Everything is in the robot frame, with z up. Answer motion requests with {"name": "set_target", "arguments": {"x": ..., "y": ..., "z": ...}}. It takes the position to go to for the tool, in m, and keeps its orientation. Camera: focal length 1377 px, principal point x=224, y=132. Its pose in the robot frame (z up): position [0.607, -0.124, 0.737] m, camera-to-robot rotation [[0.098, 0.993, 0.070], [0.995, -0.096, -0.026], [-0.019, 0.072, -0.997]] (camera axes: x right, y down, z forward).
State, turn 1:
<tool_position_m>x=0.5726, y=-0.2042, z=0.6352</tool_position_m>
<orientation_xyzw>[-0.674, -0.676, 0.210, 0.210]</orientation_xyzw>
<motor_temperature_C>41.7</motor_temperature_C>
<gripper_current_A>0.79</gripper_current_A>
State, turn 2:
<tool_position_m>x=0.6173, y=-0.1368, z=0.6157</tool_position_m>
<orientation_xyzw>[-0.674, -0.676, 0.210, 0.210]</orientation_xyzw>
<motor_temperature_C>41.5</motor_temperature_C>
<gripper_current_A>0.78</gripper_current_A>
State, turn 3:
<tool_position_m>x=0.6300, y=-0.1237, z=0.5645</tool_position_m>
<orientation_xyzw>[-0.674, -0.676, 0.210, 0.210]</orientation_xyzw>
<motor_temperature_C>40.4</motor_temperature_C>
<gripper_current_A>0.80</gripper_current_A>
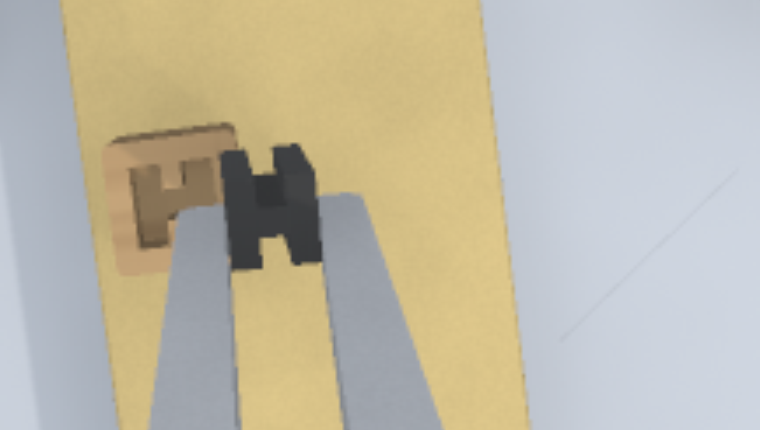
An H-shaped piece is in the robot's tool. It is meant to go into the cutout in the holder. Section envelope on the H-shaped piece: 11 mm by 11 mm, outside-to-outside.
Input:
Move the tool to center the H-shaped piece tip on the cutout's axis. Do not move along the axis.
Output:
{"name": "set_target", "arguments": {"x": 0.6315, "y": -0.1361, "z": 0.5645}}

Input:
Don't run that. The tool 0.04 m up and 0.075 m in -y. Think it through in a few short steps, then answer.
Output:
Now at x=0.6300, y=-0.1237, z=0.5645
Move by x=0.0000, y=-0.0750, z=0.0400
x: 0.6300 + 0.0000 = 0.6300
y: -0.1237 - 0.0750 = -0.1987
z: 0.5645 + 0.0400 = 0.6045
So: {"name": "set_target", "arguments": {"x": 0.6300, "y": -0.1987, "z": 0.6045}}
